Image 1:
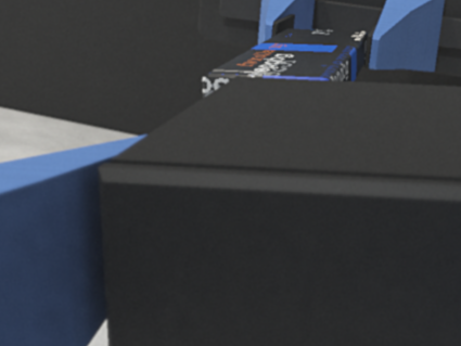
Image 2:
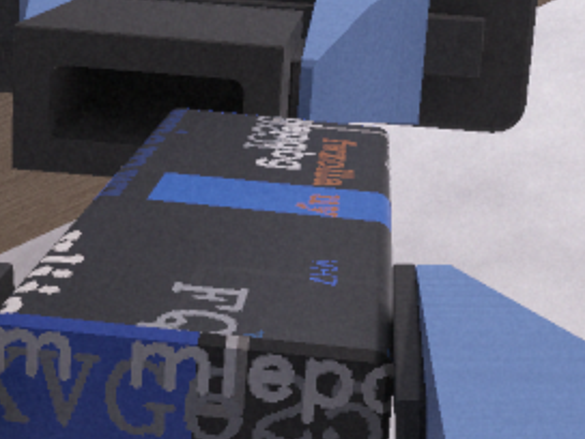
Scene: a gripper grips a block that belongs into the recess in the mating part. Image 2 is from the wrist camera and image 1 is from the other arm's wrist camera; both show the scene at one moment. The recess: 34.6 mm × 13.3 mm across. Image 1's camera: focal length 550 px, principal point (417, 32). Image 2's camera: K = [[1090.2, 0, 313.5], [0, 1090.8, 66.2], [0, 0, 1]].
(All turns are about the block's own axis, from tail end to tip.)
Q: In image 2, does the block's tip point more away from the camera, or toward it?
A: Away
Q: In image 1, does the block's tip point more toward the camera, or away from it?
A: Toward
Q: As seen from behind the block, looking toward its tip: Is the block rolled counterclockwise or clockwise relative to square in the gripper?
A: Clockwise
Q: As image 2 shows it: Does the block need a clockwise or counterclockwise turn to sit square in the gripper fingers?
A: Counterclockwise
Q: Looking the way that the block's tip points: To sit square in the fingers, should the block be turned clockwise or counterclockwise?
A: Counterclockwise
